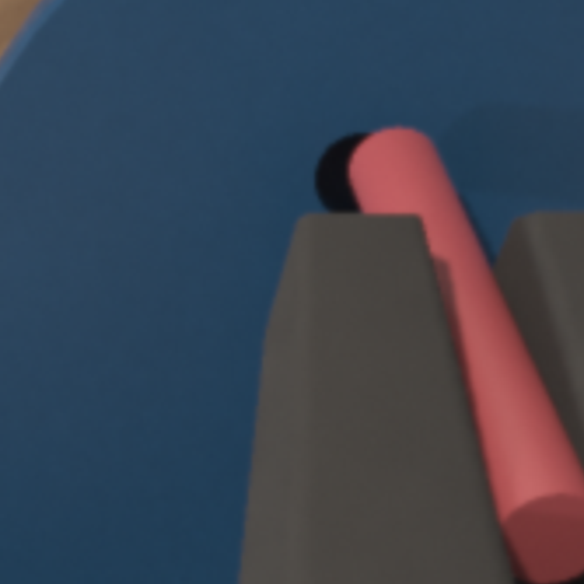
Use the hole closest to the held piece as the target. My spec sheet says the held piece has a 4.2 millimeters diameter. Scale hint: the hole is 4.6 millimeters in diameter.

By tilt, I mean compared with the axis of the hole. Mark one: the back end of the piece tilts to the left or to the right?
right
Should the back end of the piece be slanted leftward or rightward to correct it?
It should be slanted leftward.
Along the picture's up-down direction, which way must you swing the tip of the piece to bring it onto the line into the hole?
Downward
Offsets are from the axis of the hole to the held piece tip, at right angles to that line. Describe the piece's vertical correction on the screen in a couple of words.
Move it down
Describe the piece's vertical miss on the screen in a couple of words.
Too far up
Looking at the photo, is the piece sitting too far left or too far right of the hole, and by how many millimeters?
Too far right, 1.2 mm
